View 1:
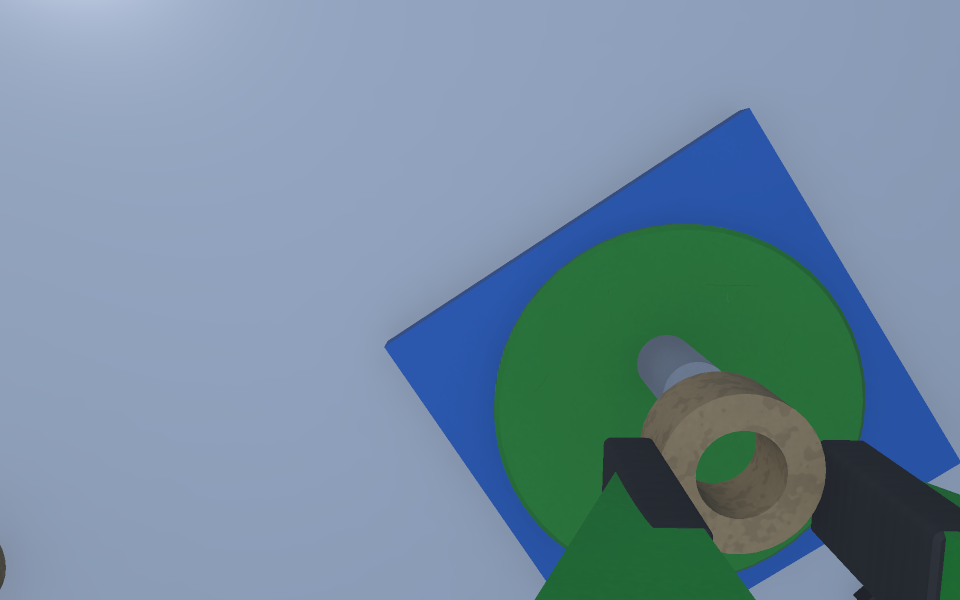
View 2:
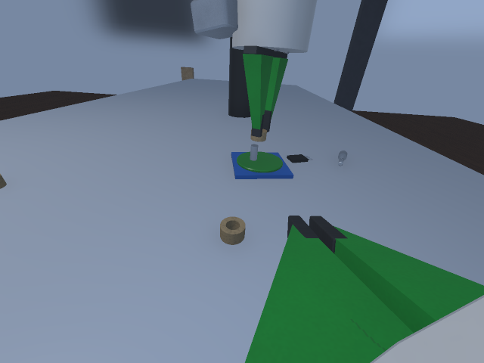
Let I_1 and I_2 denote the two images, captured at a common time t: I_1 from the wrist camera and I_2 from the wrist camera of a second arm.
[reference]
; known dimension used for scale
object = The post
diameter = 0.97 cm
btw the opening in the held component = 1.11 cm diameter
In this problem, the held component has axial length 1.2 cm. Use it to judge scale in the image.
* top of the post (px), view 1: (696, 394)
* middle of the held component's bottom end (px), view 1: (714, 443)
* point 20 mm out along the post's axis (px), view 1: (740, 438)
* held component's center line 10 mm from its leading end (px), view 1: (737, 470)
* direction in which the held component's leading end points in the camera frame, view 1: [0.00, -0.15, 0.99]
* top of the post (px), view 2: (254, 145)
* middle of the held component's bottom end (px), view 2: (258, 139)
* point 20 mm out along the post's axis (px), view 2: (255, 130)
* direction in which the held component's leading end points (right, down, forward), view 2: [-0.05, 0.86, 0.51]
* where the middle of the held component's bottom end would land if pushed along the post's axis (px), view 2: (257, 146)
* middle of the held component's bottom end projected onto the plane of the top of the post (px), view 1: (696, 423)
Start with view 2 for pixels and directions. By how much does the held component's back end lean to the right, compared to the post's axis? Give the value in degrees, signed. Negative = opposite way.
0
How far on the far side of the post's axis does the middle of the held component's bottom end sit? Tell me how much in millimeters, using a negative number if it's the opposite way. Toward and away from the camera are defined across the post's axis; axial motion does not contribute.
-1
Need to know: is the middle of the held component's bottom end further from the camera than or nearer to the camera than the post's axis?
nearer
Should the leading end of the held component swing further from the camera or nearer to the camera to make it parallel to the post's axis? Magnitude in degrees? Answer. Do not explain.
0°
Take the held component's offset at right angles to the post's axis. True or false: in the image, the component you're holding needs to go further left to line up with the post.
True
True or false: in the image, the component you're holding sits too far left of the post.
False
